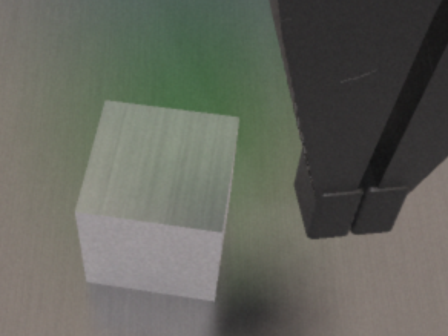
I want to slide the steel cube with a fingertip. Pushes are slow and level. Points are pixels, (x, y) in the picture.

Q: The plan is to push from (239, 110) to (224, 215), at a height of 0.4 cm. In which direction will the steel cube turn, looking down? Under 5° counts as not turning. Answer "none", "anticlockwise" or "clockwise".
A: clockwise
